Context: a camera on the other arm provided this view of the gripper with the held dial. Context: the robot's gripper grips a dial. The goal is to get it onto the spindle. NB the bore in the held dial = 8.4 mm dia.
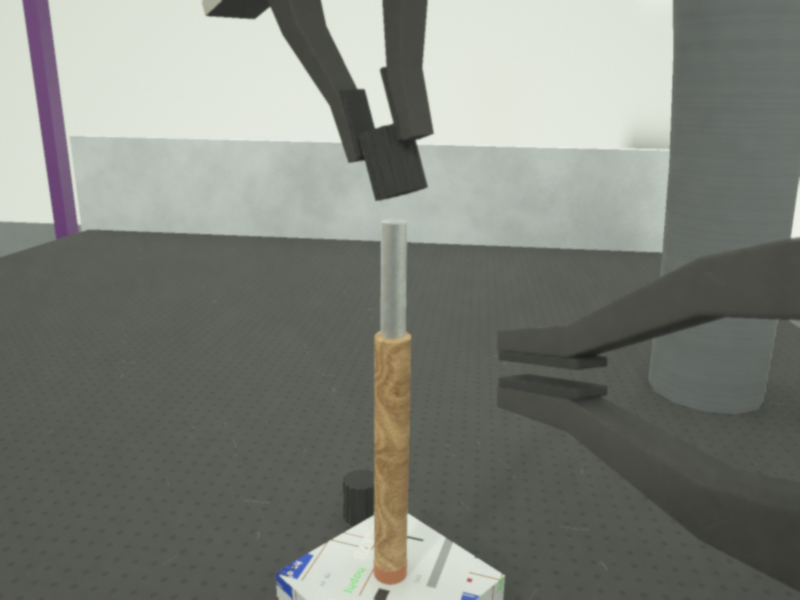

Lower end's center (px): (401, 194)
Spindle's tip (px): (394, 221)
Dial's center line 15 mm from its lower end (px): (389, 147)
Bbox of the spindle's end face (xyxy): [381, 219, 407, 223]
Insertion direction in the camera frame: [-0.02, 0.96, 0.28]
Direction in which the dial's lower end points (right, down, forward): [0.25, 0.96, 0.09]
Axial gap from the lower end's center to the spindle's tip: 8.0 mm
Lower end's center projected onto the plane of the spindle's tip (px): (401, 219)
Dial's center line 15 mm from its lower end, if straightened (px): (402, 145)
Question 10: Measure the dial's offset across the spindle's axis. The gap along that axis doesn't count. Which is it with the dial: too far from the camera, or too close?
Too far from the camera, 3.8 mm.
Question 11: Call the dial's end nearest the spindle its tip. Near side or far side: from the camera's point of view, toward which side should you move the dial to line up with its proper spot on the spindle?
Near side
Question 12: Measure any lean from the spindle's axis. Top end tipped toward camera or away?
away
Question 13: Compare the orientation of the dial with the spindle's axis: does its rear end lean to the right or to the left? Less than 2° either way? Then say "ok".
Left
